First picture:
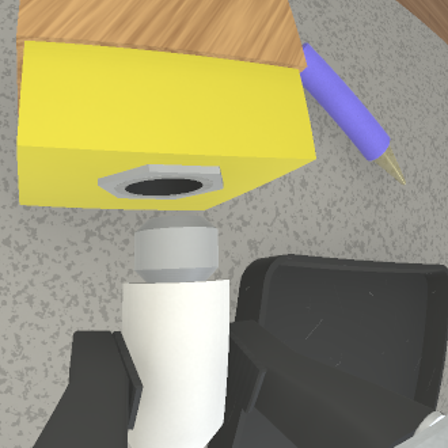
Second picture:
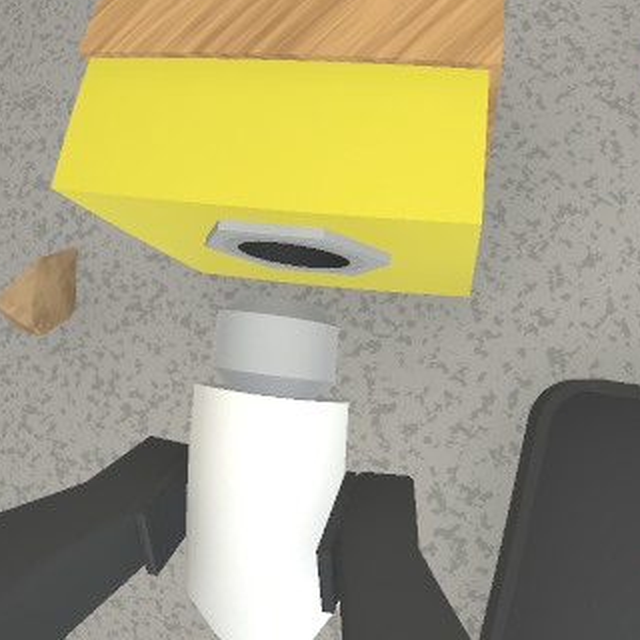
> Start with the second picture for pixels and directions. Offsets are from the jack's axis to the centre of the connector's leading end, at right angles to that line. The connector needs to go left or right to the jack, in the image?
Right

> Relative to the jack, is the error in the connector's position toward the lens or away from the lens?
Toward the lens
